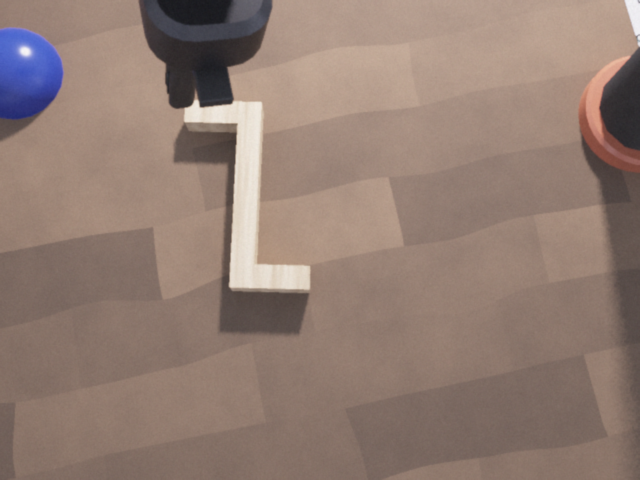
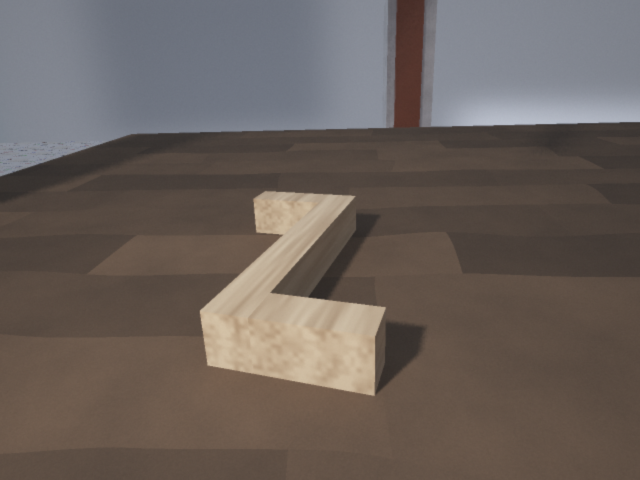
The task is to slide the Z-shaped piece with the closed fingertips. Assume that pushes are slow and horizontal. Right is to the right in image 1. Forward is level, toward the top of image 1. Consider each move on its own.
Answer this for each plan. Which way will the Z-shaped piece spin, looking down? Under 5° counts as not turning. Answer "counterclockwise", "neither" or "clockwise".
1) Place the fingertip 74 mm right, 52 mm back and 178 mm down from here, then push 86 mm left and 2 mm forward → clockwise
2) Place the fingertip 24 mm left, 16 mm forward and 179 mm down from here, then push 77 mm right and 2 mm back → clockwise
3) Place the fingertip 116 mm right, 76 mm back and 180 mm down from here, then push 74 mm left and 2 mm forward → clockwise
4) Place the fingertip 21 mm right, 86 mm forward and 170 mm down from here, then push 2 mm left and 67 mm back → neither
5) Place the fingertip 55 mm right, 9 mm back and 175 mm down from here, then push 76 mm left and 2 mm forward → counterclockwise
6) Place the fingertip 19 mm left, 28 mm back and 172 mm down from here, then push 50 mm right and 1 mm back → counterclockwise
